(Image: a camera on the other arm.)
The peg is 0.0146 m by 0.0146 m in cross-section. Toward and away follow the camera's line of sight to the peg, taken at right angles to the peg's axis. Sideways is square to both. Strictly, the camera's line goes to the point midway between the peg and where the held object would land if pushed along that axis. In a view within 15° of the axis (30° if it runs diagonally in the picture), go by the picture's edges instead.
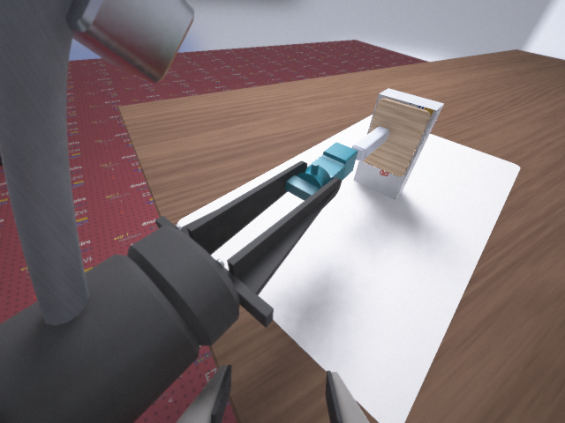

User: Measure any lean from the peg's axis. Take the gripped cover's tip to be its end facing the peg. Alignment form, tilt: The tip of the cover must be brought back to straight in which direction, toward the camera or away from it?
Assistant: The tip must be brought back 3° away from the camera.

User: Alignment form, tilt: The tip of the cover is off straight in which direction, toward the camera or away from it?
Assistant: The tip is off straight by 3° toward the camera.

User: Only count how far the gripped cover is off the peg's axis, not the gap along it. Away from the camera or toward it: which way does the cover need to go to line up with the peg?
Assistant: away

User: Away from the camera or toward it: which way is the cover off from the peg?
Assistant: toward

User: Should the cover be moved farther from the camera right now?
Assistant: Yes

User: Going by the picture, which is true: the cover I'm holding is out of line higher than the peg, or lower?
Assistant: higher

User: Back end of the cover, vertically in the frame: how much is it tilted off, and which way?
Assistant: 2°, down
